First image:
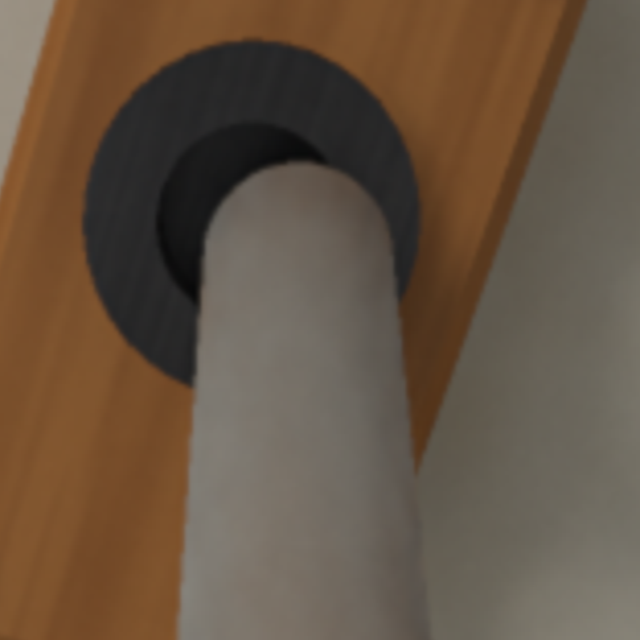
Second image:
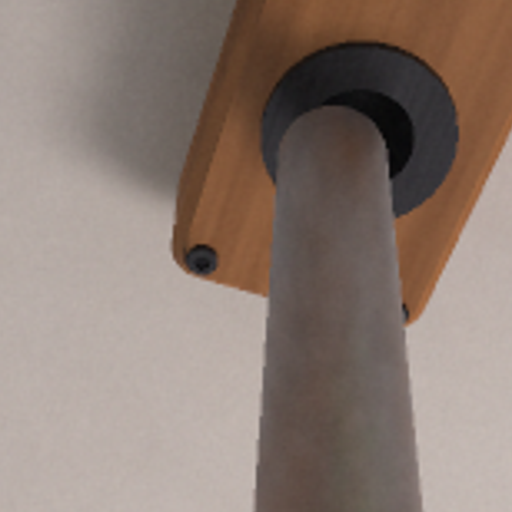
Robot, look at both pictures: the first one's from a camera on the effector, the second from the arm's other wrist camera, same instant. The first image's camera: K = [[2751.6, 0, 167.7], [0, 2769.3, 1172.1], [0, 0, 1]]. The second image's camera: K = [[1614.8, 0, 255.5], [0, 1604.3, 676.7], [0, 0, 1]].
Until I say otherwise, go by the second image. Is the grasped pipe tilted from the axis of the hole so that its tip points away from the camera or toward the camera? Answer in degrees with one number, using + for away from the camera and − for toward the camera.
13
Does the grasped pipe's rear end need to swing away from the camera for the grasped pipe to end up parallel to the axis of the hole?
yes
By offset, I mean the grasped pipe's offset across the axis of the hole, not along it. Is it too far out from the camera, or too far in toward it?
Too far in toward the camera, 2 mm.
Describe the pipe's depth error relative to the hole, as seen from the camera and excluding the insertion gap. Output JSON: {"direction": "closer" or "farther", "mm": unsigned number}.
{"direction": "closer", "mm": 2}
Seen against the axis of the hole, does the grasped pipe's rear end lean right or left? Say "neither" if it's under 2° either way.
neither
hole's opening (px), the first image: (251, 224)
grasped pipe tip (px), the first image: (298, 259)
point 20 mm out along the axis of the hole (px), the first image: (250, 243)
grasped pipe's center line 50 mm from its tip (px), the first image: (301, 484)
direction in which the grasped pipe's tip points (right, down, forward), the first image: [0.03, -0.59, 0.81]
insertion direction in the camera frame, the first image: [0.03, -0.39, 0.92]
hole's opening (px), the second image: (359, 140)
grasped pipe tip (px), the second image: (332, 161)
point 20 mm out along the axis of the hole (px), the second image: (360, 213)
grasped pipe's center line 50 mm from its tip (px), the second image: (334, 293)
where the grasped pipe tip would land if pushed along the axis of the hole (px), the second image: (332, 127)
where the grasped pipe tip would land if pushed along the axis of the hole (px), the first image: (296, 250)
